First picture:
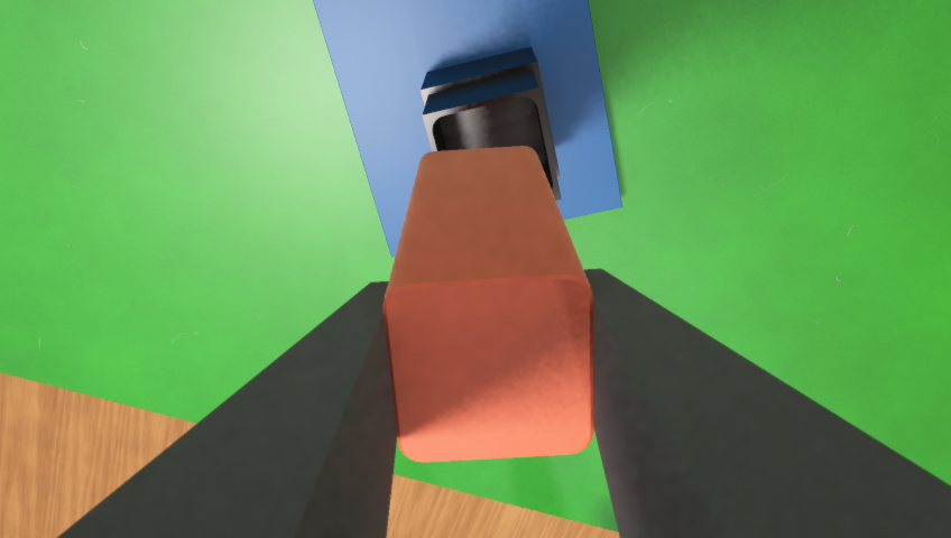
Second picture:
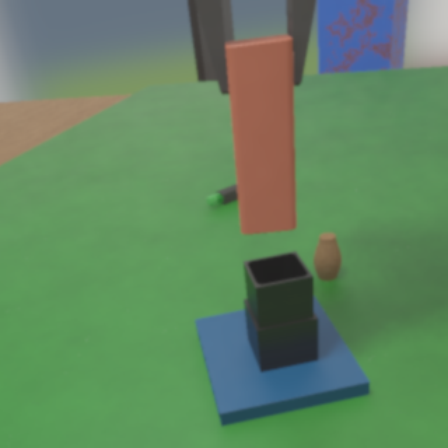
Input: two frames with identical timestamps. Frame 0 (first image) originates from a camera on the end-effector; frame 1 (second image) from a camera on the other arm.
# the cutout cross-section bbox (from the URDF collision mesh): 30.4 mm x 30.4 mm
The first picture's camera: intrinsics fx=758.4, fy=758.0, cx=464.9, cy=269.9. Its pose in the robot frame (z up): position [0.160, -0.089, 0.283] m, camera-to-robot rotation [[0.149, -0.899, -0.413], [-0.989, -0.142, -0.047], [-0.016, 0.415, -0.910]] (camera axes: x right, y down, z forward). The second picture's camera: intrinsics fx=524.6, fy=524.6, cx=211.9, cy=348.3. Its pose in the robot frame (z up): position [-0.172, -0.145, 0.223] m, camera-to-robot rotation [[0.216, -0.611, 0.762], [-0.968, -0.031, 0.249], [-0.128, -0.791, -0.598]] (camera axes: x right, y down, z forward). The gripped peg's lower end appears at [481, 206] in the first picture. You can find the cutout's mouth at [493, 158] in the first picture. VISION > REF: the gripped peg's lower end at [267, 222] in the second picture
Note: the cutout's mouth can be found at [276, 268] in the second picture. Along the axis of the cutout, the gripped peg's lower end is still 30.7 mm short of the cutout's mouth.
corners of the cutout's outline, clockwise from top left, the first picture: [428, 119], [534, 94], [555, 195], [454, 217]
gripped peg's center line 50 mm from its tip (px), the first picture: [485, 279]
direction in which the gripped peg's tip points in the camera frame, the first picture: [0.00, -0.36, 0.93]
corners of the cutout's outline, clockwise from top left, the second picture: [246, 261], [294, 252], [309, 275], [257, 285]
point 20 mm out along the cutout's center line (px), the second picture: [274, 237]
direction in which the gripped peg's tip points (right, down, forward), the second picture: [0.11, 0.83, 0.55]
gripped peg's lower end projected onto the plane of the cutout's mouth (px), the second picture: [270, 271]
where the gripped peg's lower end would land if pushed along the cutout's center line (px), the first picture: [480, 170]
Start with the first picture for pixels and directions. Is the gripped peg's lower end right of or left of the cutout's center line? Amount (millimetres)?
left, 3.7 mm
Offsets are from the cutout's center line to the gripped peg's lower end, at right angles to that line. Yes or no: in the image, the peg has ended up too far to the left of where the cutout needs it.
Yes
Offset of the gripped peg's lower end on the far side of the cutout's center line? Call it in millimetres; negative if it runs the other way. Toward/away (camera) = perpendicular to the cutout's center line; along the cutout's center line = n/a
3.5
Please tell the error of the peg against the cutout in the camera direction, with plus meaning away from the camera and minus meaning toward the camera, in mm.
+3.5 mm
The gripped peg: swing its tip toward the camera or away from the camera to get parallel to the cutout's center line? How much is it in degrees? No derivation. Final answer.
toward, 3°
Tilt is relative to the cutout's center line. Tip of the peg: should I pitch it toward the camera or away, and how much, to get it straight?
Toward, 3°
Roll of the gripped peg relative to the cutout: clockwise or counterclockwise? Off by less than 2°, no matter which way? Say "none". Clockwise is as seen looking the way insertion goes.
clockwise
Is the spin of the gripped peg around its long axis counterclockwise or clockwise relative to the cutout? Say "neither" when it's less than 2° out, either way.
clockwise
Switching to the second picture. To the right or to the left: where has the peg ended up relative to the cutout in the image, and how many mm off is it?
To the left, 3.6 mm
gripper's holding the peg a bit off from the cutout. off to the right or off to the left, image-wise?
to the left
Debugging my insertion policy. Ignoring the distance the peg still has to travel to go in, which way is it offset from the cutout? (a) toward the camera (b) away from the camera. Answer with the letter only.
a
